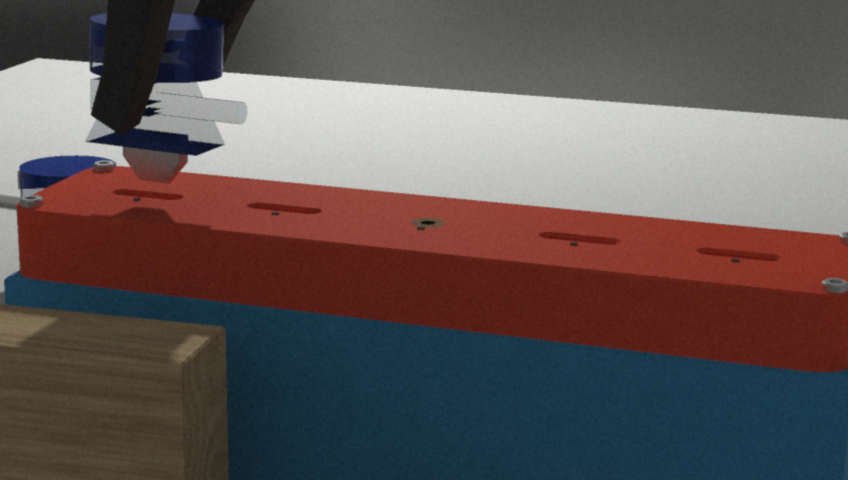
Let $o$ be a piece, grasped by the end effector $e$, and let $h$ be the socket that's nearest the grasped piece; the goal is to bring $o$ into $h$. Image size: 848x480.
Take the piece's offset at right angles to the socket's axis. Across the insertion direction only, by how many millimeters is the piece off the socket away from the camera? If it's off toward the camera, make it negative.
-5.6 mm
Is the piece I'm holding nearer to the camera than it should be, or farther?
It's nearer than it should be.
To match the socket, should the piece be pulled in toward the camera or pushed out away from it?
Pushed out
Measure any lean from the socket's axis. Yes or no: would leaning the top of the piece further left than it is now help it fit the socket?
yes
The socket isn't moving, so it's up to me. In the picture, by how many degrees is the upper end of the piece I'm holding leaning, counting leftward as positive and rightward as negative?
-2°
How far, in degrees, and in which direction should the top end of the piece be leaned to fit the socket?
2° to the left
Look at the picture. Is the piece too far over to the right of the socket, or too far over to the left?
right
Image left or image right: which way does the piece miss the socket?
Image right
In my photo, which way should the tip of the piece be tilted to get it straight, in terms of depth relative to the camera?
Away from the camera
